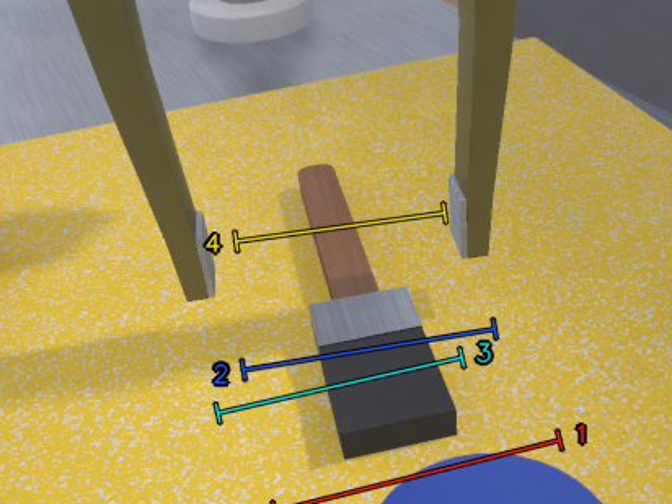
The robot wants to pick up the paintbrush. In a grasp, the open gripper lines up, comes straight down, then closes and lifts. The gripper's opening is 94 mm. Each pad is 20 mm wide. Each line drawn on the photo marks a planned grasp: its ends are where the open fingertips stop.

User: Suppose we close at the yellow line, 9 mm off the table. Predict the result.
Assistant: It's held firmly, and lifts cleanly.
